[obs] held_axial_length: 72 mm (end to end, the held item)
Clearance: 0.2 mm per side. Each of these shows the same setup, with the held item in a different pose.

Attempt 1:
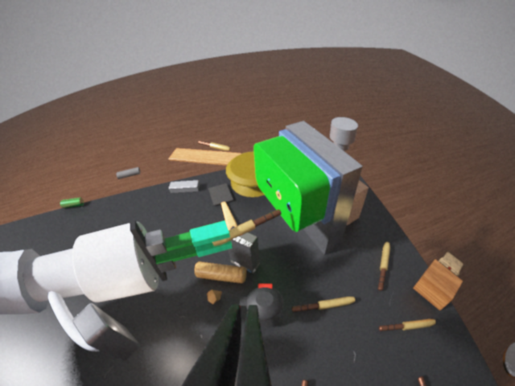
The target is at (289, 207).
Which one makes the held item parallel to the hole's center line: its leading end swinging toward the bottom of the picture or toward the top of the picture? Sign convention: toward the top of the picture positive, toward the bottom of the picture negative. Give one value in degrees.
-2.1
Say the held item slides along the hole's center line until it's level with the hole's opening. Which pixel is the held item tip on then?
(290, 207)
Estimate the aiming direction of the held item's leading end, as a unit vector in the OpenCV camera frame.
[0.88, -0.39, 0.27]

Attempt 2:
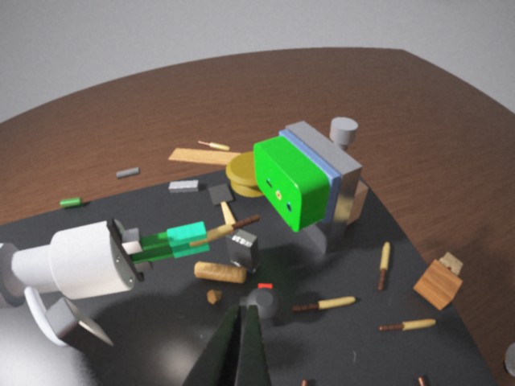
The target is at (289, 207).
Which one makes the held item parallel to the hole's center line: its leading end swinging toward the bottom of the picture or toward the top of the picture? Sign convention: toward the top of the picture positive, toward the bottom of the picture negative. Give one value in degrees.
1.6
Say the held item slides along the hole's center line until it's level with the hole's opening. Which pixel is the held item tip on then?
(286, 205)
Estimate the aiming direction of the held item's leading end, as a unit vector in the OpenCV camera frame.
[0.88, -0.31, 0.37]

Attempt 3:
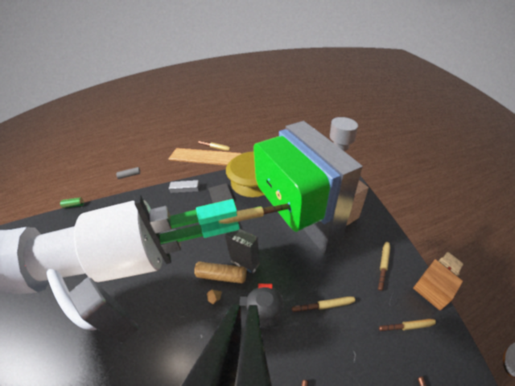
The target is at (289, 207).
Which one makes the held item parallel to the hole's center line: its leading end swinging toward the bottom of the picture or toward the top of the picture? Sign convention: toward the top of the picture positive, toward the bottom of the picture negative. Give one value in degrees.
10.2
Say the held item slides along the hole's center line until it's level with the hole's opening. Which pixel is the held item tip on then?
(289, 205)
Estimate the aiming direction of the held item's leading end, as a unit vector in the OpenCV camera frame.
[0.90, -0.15, 0.41]

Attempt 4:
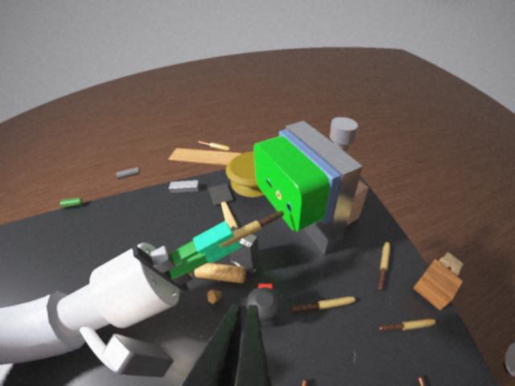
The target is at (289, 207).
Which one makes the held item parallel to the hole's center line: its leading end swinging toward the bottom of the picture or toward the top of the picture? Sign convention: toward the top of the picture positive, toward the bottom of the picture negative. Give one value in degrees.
-2.9
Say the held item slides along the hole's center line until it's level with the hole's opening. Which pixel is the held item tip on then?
(289, 209)
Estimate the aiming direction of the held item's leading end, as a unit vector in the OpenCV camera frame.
[0.82, -0.36, 0.44]

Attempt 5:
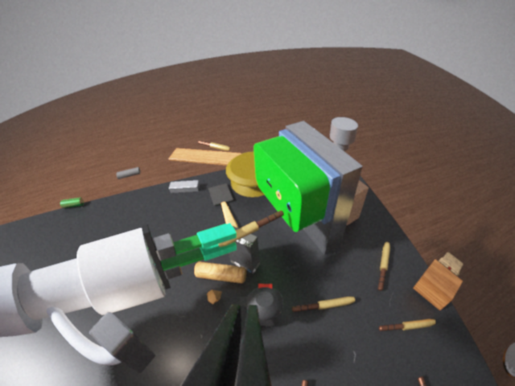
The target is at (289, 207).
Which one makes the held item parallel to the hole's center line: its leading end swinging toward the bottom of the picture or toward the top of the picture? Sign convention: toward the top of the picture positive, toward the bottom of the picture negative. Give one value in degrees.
-3.1
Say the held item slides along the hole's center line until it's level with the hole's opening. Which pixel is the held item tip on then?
(288, 210)
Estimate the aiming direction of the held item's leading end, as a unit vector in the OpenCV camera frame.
[0.88, -0.41, 0.23]

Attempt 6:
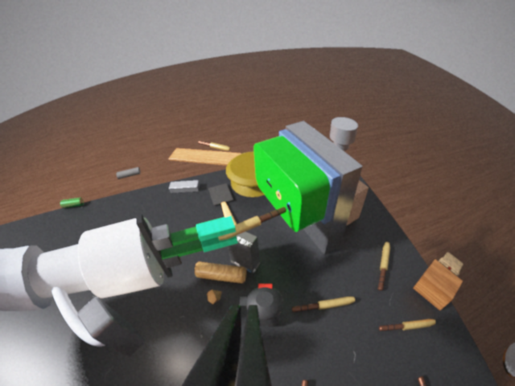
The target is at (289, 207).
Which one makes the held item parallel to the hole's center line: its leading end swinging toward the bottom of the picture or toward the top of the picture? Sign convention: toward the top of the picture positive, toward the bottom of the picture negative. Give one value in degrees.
0.0
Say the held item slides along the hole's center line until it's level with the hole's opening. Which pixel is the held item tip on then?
(289, 207)
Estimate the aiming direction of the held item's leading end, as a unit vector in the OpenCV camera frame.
[0.88, -0.35, 0.31]

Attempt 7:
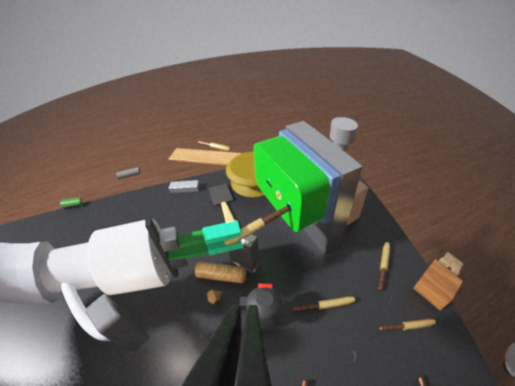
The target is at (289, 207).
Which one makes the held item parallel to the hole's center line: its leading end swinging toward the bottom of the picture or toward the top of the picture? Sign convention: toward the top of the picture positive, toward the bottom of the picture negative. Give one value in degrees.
-6.1
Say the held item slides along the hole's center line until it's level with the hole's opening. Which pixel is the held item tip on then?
(289, 207)
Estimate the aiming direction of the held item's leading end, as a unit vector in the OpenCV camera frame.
[0.86, -0.46, 0.19]

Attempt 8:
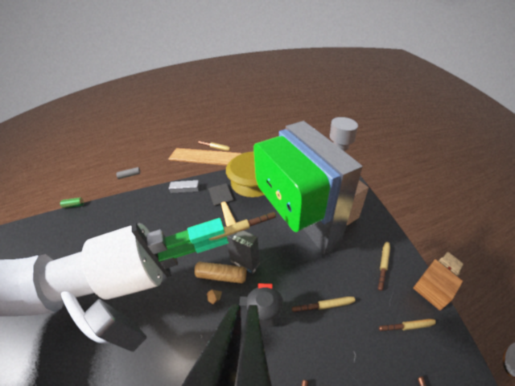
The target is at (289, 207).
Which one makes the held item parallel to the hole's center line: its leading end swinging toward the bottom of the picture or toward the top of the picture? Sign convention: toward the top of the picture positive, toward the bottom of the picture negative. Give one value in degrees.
3.9
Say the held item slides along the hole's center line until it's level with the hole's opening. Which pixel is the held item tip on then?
(285, 210)
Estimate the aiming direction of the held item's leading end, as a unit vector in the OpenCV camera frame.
[0.93, -0.30, 0.21]
